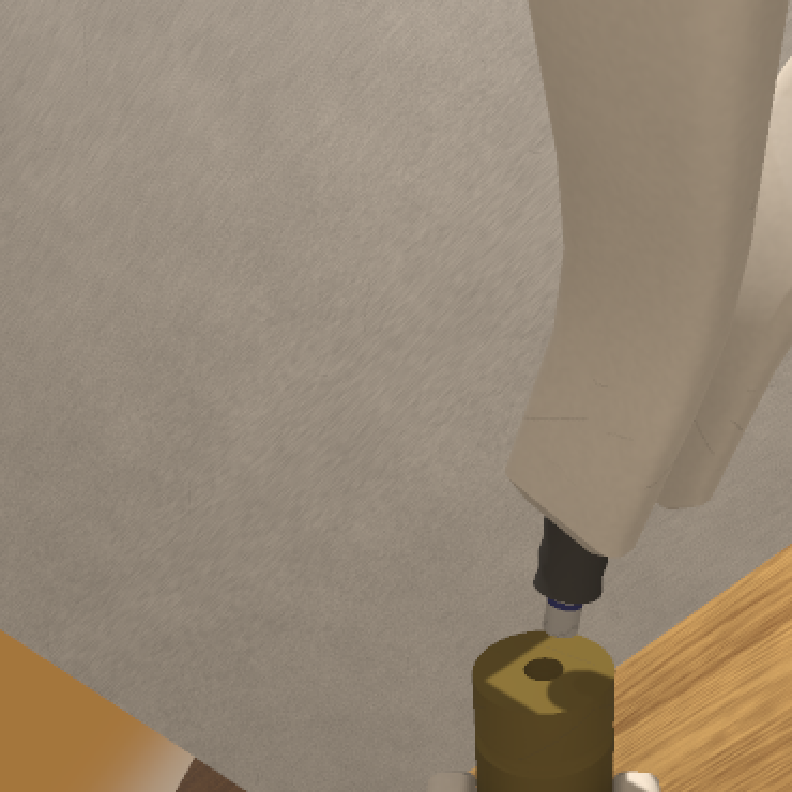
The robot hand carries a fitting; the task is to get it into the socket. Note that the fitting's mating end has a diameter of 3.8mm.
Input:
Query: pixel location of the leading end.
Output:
(560, 629)

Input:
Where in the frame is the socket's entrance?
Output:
(543, 669)

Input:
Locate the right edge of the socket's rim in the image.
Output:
(563, 668)

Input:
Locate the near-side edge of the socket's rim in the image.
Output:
(543, 681)

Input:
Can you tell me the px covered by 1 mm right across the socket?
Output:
9.2

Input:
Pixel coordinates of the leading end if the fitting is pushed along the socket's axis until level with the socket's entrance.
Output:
(560, 676)

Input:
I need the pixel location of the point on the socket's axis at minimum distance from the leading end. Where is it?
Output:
(543, 622)

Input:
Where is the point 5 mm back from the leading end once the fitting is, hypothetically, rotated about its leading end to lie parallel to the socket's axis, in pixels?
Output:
(559, 587)

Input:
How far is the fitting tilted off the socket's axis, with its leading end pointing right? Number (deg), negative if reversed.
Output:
-10

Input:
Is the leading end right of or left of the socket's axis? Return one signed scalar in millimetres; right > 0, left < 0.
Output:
1.8

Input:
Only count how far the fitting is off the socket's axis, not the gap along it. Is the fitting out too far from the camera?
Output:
No

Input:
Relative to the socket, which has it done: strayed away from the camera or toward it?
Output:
toward
